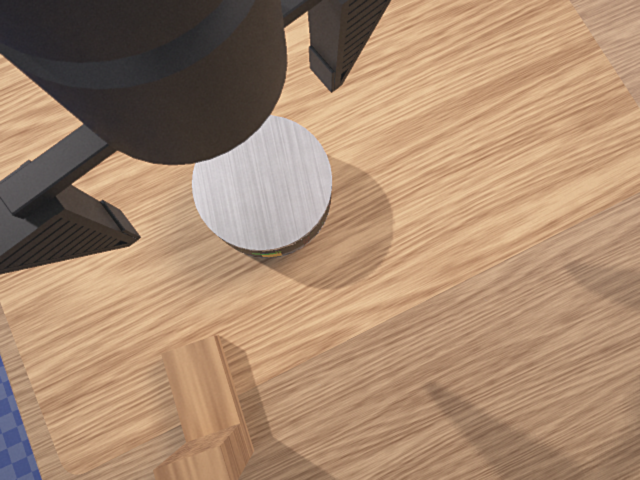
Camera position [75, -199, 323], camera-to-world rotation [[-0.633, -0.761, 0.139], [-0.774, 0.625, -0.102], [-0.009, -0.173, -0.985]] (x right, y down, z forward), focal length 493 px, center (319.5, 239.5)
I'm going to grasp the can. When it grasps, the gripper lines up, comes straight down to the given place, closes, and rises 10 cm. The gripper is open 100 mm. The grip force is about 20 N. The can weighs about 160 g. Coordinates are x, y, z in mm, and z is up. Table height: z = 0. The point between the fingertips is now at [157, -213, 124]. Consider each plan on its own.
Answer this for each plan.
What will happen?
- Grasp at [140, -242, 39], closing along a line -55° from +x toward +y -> The fingers miss it, and close on air.
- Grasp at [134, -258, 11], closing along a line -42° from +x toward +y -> A finger catches its edge, and pushes it aside.
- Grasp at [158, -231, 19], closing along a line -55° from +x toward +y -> It's held firmly, and lifts cleanly.
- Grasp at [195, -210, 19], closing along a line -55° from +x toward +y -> It slips out as the fingers close.
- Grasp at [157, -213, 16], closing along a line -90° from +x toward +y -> A finger hits the can on the way in.
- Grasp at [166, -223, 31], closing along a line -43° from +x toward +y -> It's held firmly, and lifts cleanly.
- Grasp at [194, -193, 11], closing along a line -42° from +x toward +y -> It slips out as the fingers close.
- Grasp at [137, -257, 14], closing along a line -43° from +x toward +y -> It slips out as the fingers close.
